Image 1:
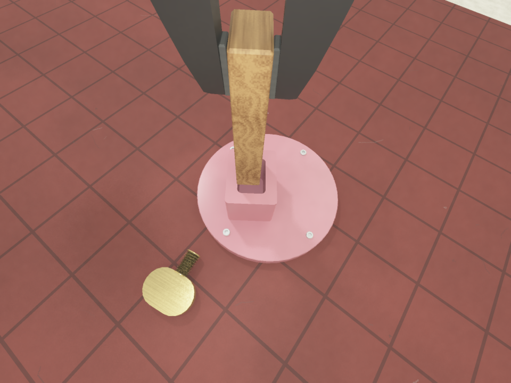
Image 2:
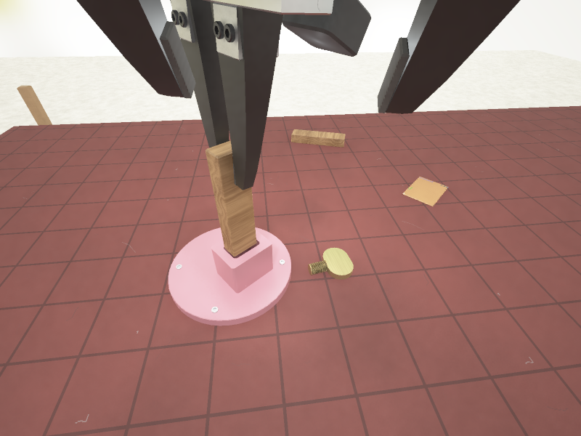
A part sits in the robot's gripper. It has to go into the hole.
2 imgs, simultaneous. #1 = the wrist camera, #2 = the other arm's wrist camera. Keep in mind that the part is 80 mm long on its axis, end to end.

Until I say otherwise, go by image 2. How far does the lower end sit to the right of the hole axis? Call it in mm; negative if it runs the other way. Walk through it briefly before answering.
Lower end at (240, 245), hole at (241, 245)
Gap along the axis ≈ 2.4 mm
Pushed straight in, it lands at (241, 248)
Its miss has a component of 1.1 px to the left
Scale that way ≈ 1.34 px/mm
Offset = 1.1 / 1.34 = 0.8 mm
Answer: -0.8
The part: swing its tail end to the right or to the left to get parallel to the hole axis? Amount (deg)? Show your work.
Lower end at (240, 245)
50 mm back along its center line: (232, 190)
If it were straight, that would be at (232, 190)
The difference has a component of 0.2 px to the right
At about 1.6 px/mm, that's 0.2 / 1.6 = 0.1 mm
Its tail end leans asin(0.1 / 50) = 0° that way
Answer: 0°
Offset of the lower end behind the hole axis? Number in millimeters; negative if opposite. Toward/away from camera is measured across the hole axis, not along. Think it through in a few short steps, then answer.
Image 2: lower end at (240, 245), hole at (241, 245)
Image 1: lower end at (248, 170), hole at (251, 175)
Let g be the gap along the axis, d the offset away from image 2's camera, and s the offset to the right in image 2
s ≈ -0.8 mm
In image 2 it looks -0.3 mm out along the axis: 0.71 g + 0.71 d = -0.3
In image 1 it looks 3.0 mm out along the axis: 0.5 g - 0.42 d - 0.76 s = 3.0
Solving: g = 2.4 mm, d = -2.8 mm
Answer: -2.8
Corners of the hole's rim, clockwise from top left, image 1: (239, 157), (265, 158), (265, 193), (236, 192)
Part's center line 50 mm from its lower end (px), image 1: (249, 106)
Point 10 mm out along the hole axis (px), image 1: (252, 166)
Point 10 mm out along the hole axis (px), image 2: (240, 235)
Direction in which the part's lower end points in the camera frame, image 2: [-0.01, 0.76, 0.65]
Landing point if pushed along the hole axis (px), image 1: (248, 172)
